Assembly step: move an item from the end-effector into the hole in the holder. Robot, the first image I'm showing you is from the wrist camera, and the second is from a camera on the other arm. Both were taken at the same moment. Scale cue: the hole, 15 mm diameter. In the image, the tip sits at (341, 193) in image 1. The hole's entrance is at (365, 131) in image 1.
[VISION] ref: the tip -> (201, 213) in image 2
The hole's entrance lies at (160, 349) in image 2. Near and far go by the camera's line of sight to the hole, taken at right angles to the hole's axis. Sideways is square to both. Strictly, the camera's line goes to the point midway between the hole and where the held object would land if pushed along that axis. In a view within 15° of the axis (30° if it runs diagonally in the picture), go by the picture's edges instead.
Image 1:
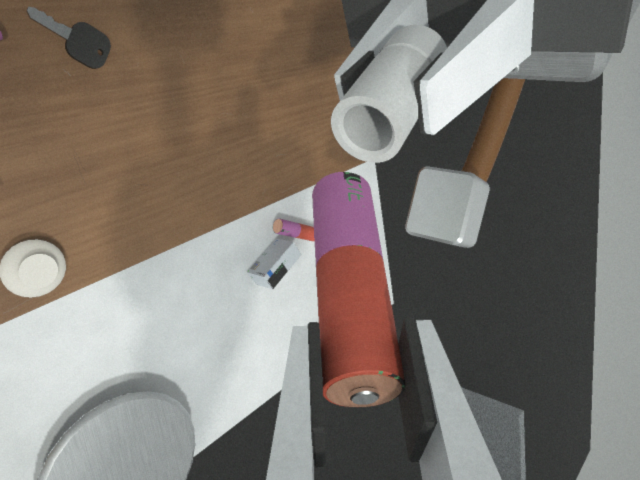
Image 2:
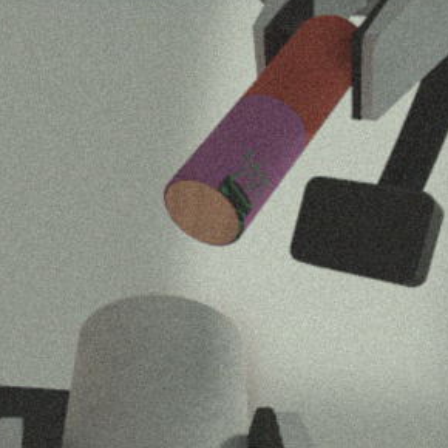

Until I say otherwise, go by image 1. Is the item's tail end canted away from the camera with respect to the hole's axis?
No
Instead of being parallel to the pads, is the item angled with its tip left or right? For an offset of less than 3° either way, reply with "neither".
neither
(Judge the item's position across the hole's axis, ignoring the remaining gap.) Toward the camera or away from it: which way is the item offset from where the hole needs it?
Toward
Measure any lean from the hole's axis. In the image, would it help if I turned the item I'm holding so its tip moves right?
Yes
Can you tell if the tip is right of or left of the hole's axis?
Right
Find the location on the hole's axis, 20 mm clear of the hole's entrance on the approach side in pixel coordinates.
(336, 173)
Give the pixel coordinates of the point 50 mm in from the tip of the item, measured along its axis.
(364, 391)
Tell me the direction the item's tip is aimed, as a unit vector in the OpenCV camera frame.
[-0.05, -0.74, 0.67]
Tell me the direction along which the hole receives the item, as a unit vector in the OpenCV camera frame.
[0.44, -0.69, 0.58]
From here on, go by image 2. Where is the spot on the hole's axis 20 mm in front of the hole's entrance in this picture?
(166, 243)
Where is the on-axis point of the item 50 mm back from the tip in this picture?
(331, 48)
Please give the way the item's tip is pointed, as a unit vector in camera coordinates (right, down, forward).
[-0.58, 0.67, -0.46]
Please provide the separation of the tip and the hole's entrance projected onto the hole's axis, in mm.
27.9 mm
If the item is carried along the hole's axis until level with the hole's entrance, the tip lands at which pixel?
(199, 355)
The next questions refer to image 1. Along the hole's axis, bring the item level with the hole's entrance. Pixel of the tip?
(382, 130)
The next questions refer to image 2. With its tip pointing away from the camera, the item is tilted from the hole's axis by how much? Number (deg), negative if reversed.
+4
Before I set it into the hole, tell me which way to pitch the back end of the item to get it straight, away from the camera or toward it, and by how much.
Away from the camera by 4°
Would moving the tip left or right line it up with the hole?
Left
